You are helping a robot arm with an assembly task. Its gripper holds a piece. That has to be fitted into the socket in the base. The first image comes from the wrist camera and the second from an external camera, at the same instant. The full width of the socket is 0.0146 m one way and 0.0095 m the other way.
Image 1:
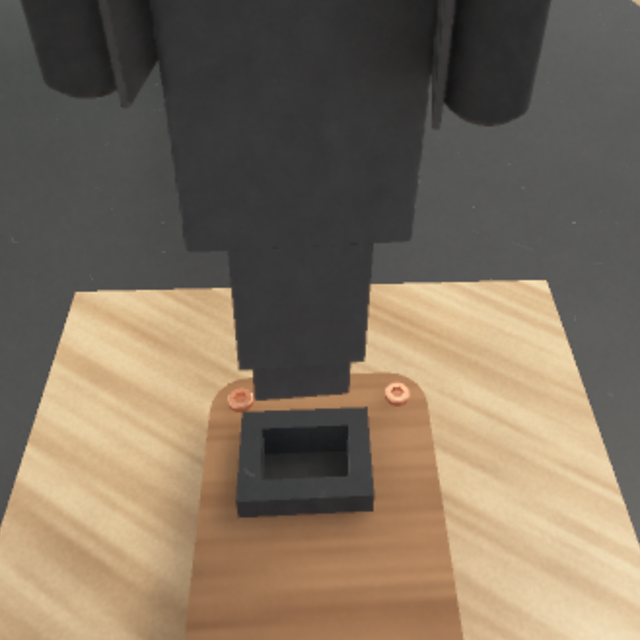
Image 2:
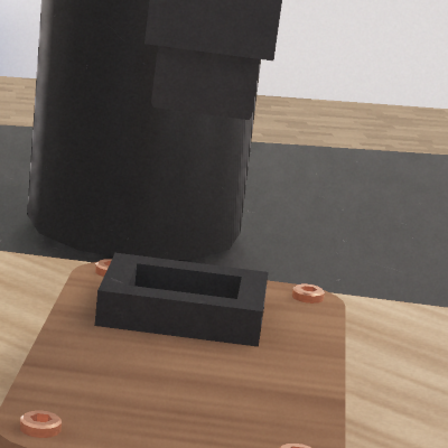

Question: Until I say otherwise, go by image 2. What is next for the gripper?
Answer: Turn the piece 4° clockwise, as seen from its rear end. Move the piece 3.3 mm farther from the camera. Then slide it straight in.
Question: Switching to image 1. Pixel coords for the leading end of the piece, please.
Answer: (300, 376)
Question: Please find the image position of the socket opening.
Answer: (305, 451)
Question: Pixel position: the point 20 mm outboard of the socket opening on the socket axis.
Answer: (302, 377)
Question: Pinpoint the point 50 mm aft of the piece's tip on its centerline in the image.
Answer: (297, 43)
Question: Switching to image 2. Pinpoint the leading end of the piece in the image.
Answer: (201, 108)
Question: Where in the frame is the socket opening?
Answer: (186, 280)
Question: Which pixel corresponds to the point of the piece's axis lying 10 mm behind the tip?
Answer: (211, 30)
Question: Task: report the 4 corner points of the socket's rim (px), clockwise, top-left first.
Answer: (136, 263), (241, 276), (237, 299), (128, 285)
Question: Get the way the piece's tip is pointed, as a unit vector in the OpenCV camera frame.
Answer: [-0.13, 0.94, 0.31]
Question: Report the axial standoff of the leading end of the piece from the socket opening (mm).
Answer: 24.6 mm
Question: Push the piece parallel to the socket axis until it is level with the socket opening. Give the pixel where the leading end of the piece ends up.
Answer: (182, 288)
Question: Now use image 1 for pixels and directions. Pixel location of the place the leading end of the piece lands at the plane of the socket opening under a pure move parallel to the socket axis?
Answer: (304, 469)
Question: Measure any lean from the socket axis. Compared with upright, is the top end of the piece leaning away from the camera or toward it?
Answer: away
